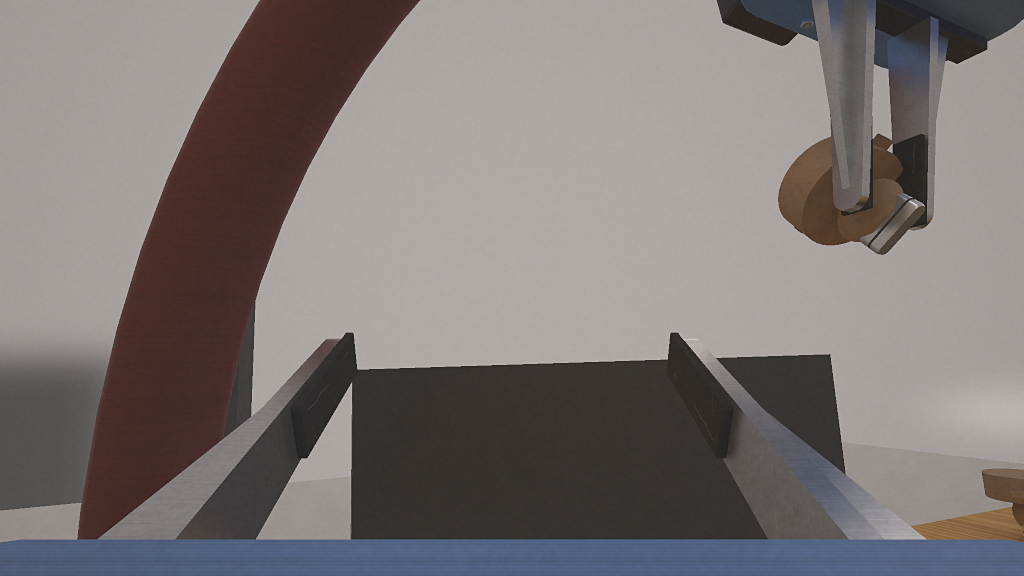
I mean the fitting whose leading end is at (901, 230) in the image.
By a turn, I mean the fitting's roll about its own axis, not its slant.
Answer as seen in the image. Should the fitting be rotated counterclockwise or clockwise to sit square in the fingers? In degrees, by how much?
Counterclockwise, 6.7°
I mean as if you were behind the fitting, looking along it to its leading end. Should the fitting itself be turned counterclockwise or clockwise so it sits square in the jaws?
Clockwise
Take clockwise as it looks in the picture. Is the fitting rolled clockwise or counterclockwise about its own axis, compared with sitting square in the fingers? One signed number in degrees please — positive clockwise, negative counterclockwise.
6.7
